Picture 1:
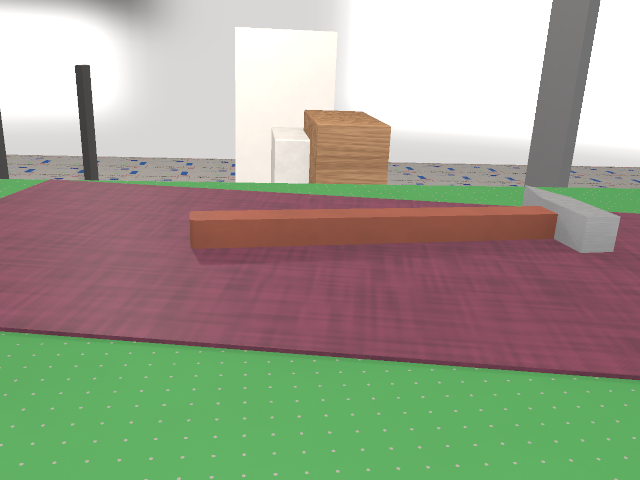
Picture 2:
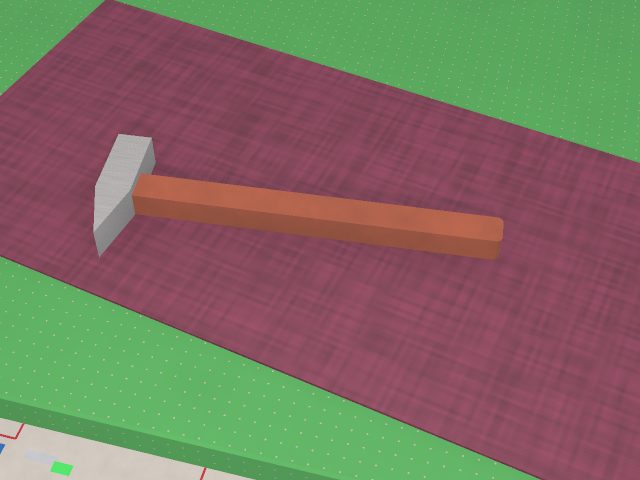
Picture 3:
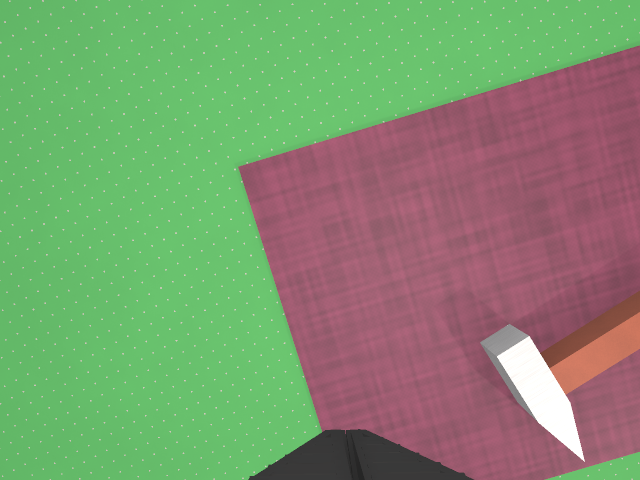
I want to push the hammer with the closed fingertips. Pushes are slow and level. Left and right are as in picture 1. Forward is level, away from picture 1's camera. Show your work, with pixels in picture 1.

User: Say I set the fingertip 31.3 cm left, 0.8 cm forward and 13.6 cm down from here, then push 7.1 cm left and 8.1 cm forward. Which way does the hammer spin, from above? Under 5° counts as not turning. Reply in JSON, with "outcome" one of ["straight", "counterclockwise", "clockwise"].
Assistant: Center of mass: [539, 219]
Path: [280, 248] to [187, 208]
Looking along the push, its line passes 19.2 cm left of the center of mass.
Pushing on the left turns it clockwise.
Answer: {"outcome": "clockwise"}
